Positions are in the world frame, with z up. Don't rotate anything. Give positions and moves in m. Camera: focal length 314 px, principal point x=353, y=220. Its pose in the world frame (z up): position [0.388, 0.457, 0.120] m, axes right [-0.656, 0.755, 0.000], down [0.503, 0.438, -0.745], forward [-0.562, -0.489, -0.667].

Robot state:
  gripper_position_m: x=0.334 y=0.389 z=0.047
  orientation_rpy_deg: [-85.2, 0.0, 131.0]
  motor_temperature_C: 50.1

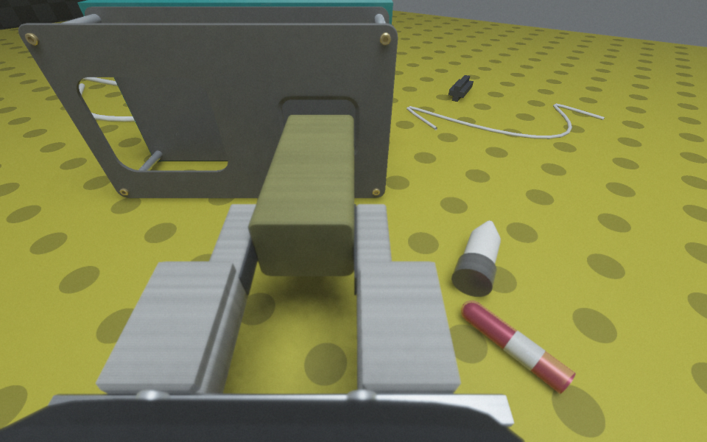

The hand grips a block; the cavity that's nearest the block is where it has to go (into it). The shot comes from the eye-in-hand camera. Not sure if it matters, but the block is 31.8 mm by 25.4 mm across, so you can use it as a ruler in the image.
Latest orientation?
[-85.2, 0.0, 131.0]
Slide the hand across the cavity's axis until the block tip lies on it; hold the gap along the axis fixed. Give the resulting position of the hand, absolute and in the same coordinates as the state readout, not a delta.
x=0.335 y=0.388 z=0.048
